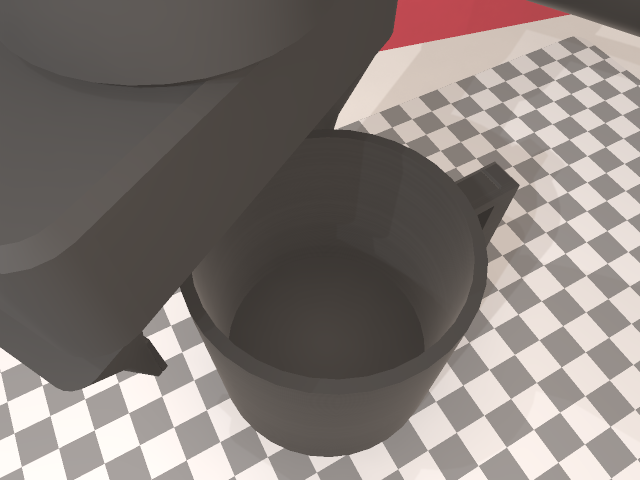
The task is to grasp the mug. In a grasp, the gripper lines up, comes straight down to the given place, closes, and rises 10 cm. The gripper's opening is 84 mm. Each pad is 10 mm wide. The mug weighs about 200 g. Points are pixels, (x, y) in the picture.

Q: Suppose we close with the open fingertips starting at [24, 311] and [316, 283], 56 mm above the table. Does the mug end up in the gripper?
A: Yes
